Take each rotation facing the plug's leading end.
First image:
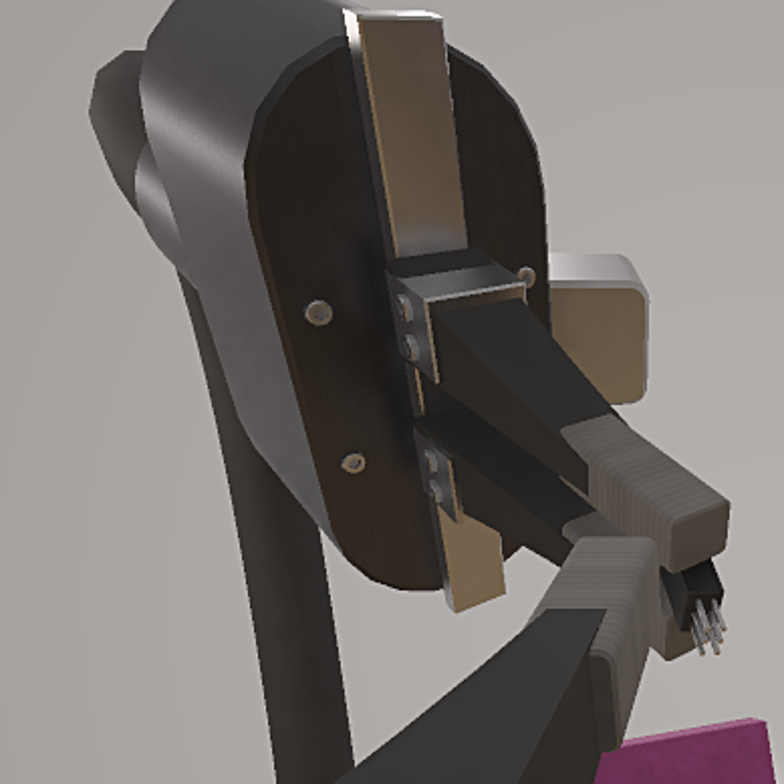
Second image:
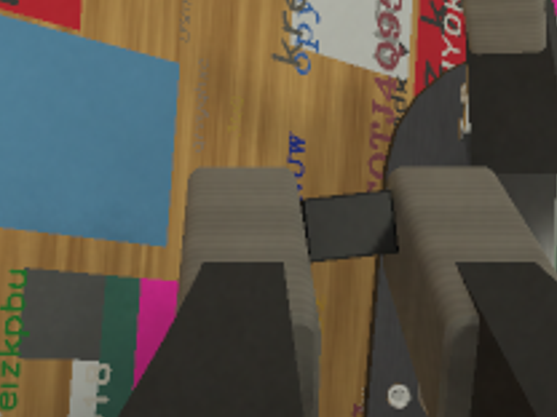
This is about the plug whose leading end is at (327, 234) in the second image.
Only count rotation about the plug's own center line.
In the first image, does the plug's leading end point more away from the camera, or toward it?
Toward

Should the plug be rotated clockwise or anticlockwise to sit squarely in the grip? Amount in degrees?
Anticlockwise, 6°
